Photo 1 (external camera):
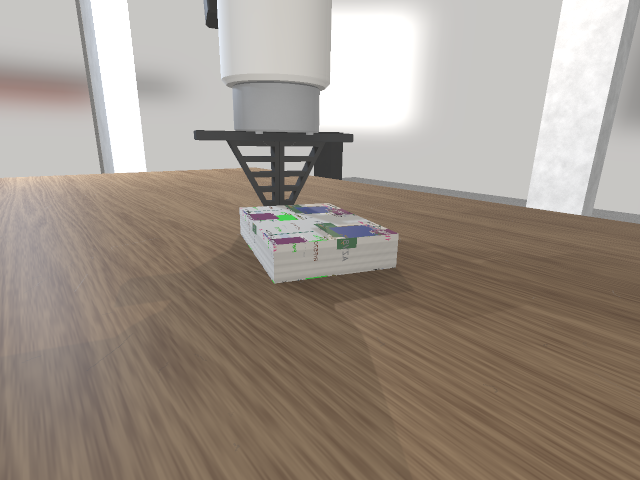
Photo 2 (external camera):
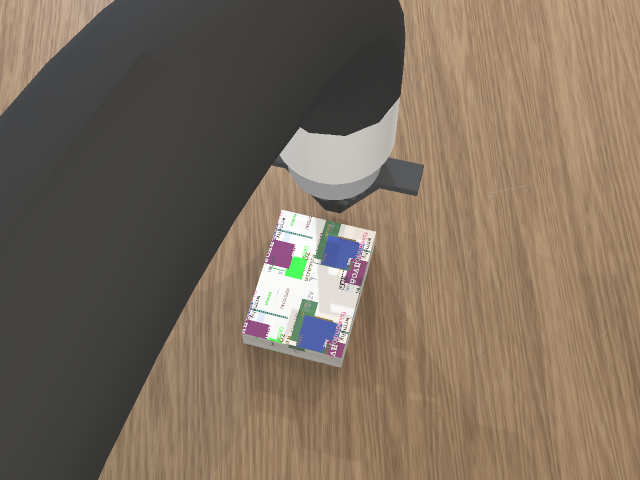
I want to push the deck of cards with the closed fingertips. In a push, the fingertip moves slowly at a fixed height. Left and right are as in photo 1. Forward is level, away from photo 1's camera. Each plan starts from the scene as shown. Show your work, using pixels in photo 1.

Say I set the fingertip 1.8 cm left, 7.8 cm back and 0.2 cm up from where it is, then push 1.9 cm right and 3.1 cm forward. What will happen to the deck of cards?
Center of mass: [307, 233]
Path: [227, 246] to [271, 232]
Looking along the push, its line passes 2.4 cm left of the center of mass.
Pushing on the left turns it clockwise.
Answer: It slides, and turns clockwise by about 25° (seen from above).

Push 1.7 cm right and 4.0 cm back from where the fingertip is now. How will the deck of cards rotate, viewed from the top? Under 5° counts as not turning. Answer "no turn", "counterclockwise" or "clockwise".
Center of mass: [307, 233]
Path: [278, 219] to [298, 233]
The line of the push goes through the center of mass.
That leaves almost no lever to turn it.
Answer: no turn

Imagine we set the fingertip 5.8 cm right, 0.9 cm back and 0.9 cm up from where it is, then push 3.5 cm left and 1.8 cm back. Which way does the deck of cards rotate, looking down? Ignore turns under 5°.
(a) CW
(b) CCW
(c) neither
Center of mass: [307, 233]
Path: [358, 210] to [308, 214]
Looking along the push, its line passes 2.8 cm right of the center of mass.
Pushing on the right turns it counterclockwise.
Answer: b

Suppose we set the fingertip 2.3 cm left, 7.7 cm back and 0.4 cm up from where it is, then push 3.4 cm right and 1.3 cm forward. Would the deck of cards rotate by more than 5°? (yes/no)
Center of mass: [307, 233]
Path: [218, 243] to [284, 237]
Looking along the push, its line passes 0.1 cm right of the center of mass.
That leaves almost no lever to turn it.
Answer: no

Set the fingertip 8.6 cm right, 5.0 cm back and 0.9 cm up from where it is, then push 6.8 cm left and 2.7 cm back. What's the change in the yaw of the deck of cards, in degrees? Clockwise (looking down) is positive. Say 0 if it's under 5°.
Center of mass: [307, 233]
Path: [411, 225] to [296, 234]
Looking along the push, its line passes 1.6 cm left of the center of mass.
Pushing on the left turns it clockwise.
Answer: 37
